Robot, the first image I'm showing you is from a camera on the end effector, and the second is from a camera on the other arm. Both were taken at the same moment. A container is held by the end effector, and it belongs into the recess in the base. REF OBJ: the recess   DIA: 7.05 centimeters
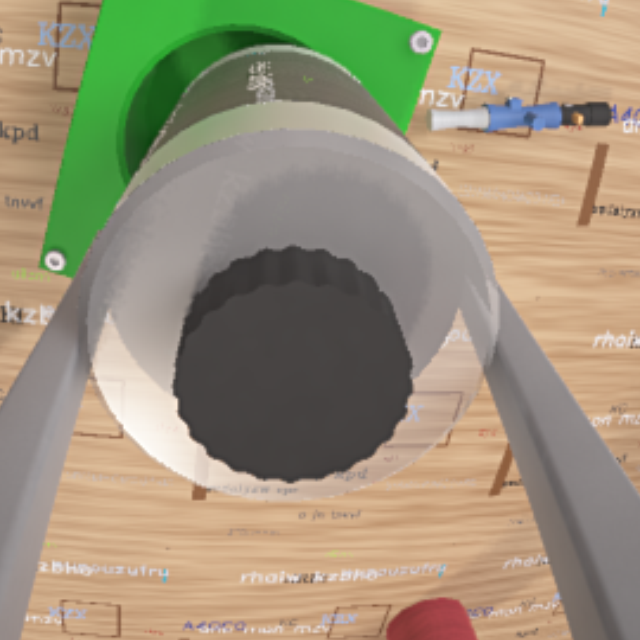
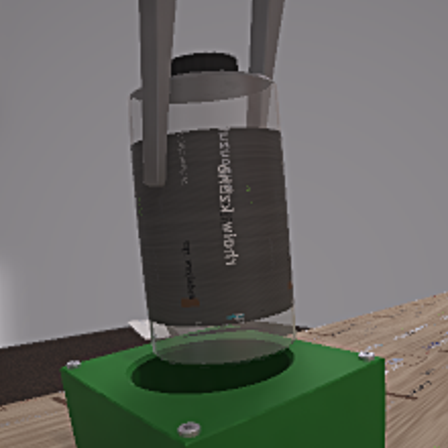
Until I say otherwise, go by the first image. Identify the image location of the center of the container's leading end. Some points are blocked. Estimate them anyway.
[275, 153]

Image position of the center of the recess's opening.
[237, 147]

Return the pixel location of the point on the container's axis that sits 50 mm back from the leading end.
[280, 207]

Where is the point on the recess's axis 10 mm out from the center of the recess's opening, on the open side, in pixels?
[236, 155]

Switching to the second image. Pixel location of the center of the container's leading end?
[224, 345]

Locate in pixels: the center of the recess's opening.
[209, 362]

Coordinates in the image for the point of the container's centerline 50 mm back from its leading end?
[214, 234]

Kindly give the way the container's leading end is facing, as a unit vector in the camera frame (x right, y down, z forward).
[0.08, 0.98, 0.21]

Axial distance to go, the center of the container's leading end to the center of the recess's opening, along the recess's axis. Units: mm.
4.7 mm

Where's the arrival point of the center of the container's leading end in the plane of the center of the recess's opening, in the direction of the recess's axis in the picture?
[225, 354]

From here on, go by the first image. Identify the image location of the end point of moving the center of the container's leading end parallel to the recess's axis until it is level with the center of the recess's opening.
[275, 149]

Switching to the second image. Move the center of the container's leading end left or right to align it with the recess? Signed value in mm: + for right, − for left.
-7.5

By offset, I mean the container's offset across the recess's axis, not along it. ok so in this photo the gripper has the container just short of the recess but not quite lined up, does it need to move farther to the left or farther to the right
farther to the left

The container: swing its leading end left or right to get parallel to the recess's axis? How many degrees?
0°

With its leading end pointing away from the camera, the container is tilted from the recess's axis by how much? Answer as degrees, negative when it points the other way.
0

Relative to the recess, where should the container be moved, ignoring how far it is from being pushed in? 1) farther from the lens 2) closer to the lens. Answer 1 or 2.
2

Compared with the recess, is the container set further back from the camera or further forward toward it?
Further back
